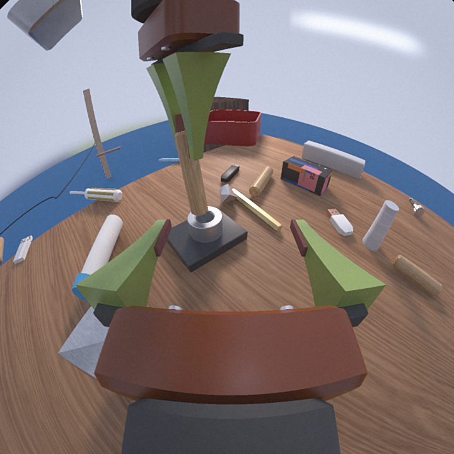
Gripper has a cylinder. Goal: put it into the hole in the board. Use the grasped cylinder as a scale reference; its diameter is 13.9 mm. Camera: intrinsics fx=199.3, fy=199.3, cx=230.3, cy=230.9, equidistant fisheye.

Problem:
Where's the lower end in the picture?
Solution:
(200, 212)
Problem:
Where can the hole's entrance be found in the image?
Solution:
(204, 216)
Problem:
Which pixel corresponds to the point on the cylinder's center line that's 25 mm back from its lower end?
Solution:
(193, 183)
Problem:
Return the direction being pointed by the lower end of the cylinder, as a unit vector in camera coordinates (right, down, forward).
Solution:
[0.12, 0.84, 0.53]
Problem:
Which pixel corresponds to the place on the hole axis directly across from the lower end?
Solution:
(204, 211)
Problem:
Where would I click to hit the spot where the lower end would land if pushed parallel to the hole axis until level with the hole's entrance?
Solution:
(200, 217)
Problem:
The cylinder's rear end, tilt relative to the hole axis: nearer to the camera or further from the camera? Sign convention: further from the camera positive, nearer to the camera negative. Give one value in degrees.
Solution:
13
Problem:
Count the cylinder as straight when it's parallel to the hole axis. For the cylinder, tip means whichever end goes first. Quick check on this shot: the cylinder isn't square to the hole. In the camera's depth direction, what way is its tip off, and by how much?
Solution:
Toward the camera, 13°
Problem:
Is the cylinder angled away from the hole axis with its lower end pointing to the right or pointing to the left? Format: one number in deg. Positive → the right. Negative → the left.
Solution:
5
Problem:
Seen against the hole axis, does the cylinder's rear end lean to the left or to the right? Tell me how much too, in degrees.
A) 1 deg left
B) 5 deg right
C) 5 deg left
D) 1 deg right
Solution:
C
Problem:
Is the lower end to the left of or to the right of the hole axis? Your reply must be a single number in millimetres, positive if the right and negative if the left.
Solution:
-3.2
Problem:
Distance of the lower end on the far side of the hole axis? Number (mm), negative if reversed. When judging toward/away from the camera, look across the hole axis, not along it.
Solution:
-1.3
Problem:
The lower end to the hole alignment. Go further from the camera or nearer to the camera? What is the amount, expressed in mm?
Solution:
1.3 mm further
